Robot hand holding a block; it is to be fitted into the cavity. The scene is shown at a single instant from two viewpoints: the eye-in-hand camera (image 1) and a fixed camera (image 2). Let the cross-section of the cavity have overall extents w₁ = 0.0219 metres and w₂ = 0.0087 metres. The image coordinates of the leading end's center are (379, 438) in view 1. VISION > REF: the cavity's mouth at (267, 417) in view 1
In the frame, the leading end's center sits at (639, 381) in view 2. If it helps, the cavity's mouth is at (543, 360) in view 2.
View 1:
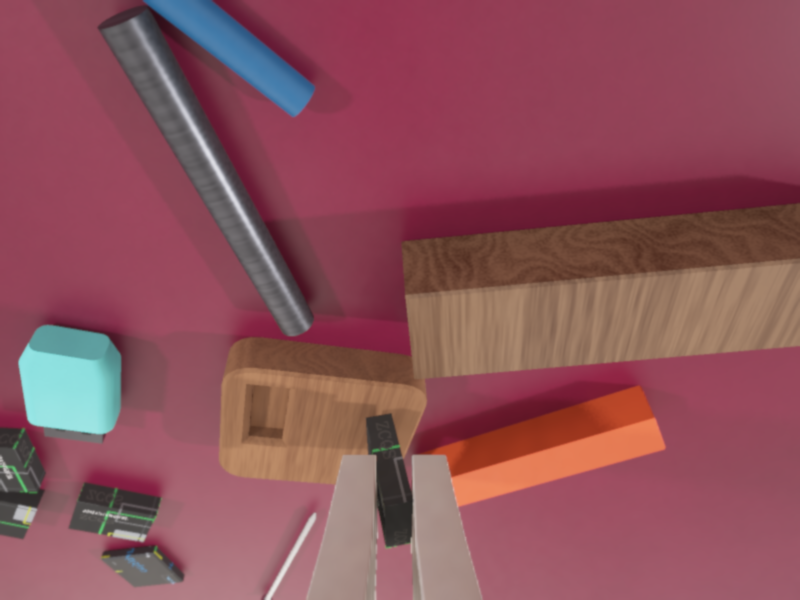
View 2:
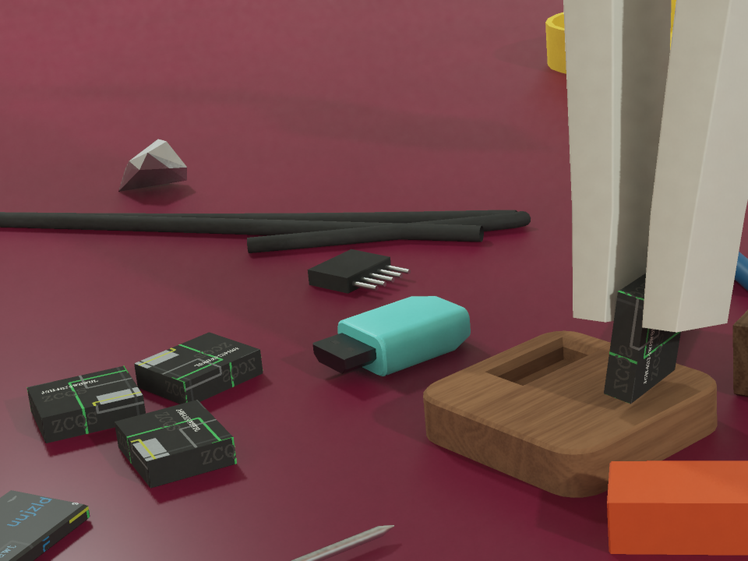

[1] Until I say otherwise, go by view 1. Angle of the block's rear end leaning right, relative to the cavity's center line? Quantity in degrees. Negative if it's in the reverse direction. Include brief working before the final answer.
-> Leading end at (379, 438)
20 mm back along its center line: (395, 511)
If it were straight, that would be at (381, 513)
The difference has a component of 14.6 px right
At about 4.38 px/mm, that's 14.6 / 4.38 = 3.3 mm
Its rear end leans asin(3.3 / 20) = 9° that way, so its leading end points left
=> 9

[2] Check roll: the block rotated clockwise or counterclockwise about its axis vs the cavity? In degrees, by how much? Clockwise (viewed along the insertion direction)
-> Counterclockwise, 13°

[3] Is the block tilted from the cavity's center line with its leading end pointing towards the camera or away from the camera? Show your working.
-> If it were straight, the block would be seen about 57° from end-on
It's seen about 56° from end-on
Its rear end leans 57 - 56 = 1° towards the camera, so its leading end points away from the camera
=> Away

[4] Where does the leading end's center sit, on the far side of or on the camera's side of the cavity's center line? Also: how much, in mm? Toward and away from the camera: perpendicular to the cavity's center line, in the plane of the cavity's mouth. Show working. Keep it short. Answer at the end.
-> View 1: leading end at (379, 438), cavity at (267, 417)
View 2: leading end at (639, 381), cavity at (543, 360)
Let g be the gap along the axis, d the offset away from view 1's camera, and s the offset to the right in view 1
s ≈ 27.9 mm
In view 1 it looks 2.3 mm out along the axis: 0.82 g + 0.57 d - 0.06 s = 2.3
In view 2 it looks -5.4 mm out along the axis: 0.92 g - 0.31 d - 0.25 s = -5.4
Solving: g = 2.7 mm, d = 3.0 mm
=> Far side, 3.0 mm

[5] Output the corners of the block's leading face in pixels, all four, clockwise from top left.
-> (365, 417), (391, 412), (392, 457), (368, 462)

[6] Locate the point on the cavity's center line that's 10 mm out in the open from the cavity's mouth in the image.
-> (262, 453)

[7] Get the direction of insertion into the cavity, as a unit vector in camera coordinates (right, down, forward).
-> [-0.04, -0.68, 0.73]

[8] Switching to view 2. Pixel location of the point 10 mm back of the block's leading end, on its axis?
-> (646, 339)

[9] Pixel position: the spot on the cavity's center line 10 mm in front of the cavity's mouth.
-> (541, 318)

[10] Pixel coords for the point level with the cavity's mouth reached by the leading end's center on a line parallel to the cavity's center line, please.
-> (640, 394)

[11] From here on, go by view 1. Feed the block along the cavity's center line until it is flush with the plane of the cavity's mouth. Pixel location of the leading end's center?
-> (379, 428)

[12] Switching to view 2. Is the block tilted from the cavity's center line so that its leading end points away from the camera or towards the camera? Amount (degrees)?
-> Away, 4°

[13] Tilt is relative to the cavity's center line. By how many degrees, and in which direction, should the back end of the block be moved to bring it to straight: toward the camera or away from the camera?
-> 4°, away from the camera

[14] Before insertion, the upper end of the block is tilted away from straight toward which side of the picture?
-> Right
